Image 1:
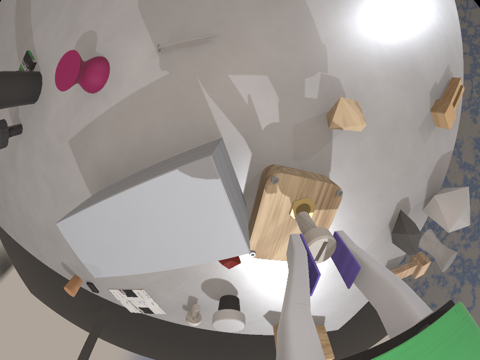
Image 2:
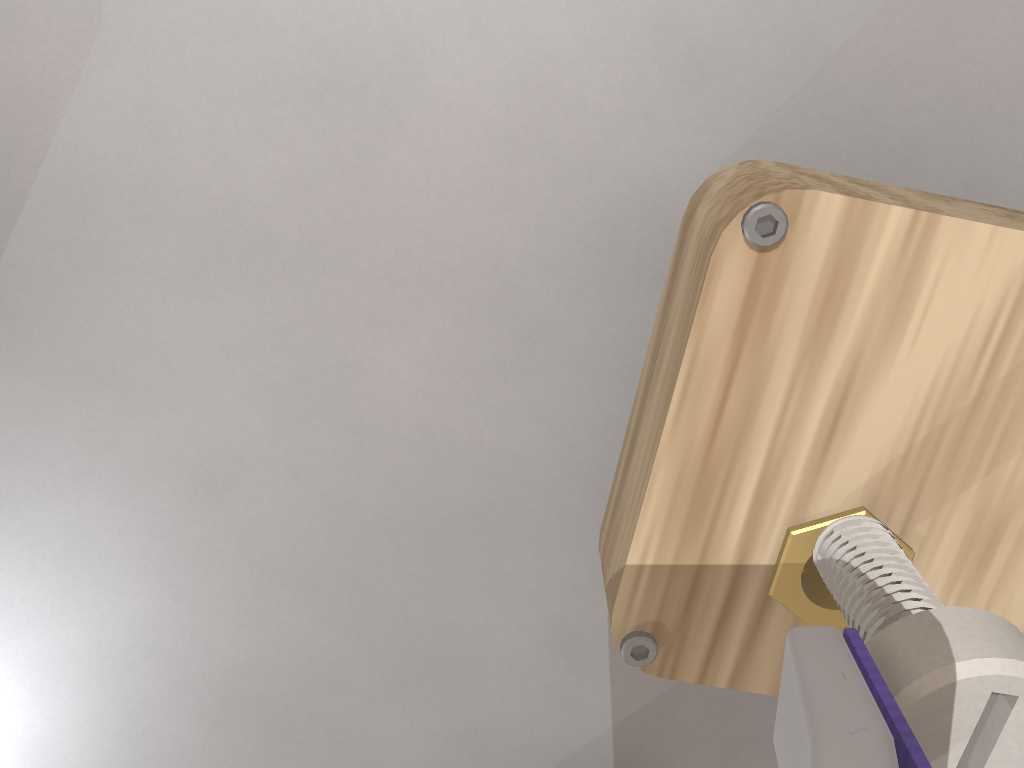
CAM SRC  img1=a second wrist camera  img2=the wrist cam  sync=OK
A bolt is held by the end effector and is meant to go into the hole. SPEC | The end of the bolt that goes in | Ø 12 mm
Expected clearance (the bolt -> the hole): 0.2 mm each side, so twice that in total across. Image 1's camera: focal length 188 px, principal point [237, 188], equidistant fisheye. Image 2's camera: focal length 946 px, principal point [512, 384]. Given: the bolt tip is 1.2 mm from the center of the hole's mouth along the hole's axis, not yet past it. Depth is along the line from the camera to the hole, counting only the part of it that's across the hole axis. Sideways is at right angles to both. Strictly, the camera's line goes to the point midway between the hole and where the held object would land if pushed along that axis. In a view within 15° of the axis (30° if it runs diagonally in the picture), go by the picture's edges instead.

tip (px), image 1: [302, 217]
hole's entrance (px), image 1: [303, 210]
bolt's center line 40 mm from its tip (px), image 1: [320, 250]
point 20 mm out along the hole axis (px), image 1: [311, 224]
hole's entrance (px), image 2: [842, 575]
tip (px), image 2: [851, 547]
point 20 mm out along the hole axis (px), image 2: [890, 661]
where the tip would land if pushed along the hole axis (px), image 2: [849, 543]
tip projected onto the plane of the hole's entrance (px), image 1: [301, 216]
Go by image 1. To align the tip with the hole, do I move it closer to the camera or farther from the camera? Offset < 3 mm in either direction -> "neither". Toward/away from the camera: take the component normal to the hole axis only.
closer
